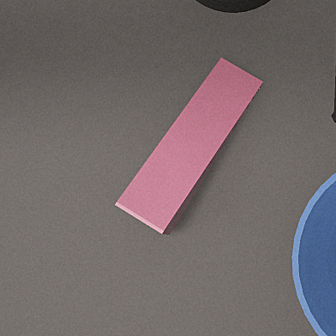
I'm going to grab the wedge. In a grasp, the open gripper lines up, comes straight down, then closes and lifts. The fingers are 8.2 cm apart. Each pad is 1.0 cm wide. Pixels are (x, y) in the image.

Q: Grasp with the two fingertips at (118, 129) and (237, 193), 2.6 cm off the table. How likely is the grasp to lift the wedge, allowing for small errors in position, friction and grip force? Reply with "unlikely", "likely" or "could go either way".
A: could go either way
